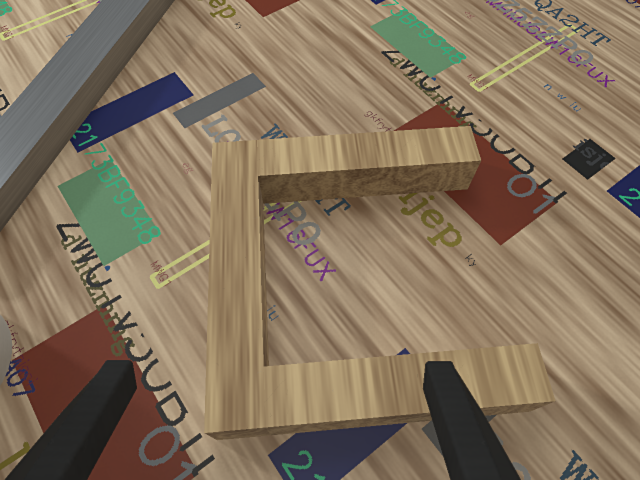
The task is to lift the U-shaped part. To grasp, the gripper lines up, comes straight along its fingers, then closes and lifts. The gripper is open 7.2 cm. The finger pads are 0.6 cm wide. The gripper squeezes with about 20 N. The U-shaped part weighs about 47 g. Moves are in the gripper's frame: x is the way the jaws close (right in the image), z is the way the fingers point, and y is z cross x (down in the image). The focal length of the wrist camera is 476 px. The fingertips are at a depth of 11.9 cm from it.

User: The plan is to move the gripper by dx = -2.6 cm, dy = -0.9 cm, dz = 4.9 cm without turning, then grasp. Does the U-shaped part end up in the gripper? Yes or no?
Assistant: Yes
